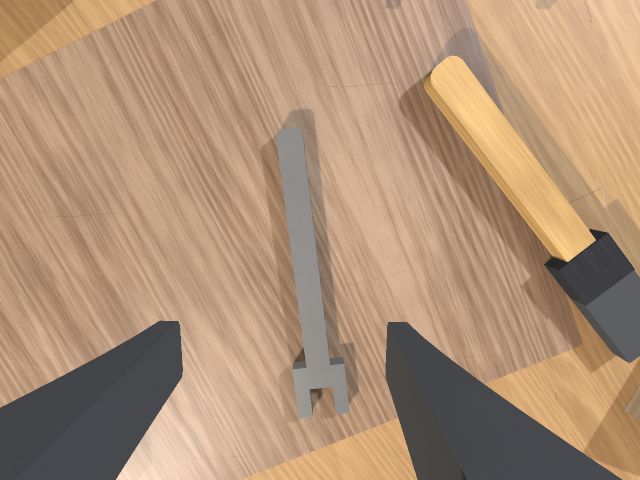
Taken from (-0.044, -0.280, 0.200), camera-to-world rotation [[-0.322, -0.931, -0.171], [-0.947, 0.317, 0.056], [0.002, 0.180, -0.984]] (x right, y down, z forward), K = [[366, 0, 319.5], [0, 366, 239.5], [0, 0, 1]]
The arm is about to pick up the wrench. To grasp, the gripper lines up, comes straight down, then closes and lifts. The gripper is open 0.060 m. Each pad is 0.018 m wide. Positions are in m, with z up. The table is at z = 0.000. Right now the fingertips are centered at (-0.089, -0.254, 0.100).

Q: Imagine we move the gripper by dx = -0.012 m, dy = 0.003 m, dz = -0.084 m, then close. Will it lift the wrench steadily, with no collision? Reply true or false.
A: false
